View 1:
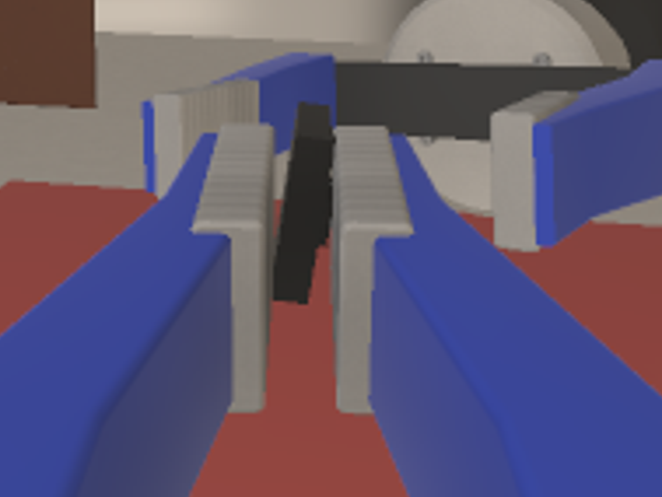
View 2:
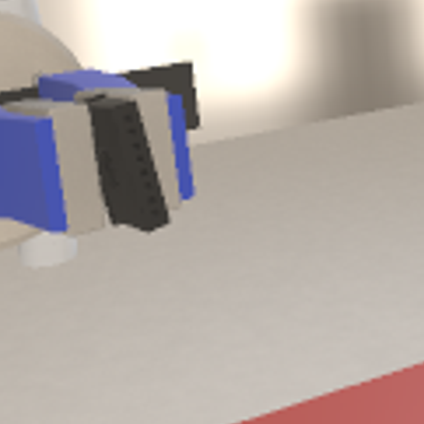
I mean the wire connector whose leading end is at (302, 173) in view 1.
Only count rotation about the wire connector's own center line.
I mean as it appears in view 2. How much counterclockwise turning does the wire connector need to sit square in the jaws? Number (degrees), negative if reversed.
-8
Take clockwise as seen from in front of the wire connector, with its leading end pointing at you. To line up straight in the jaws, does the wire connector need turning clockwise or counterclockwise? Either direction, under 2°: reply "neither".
Clockwise
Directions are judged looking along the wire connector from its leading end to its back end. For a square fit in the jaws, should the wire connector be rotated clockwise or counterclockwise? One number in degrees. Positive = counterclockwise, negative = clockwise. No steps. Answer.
-8
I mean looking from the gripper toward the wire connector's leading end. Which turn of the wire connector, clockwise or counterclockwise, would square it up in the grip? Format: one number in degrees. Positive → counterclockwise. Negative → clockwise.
8
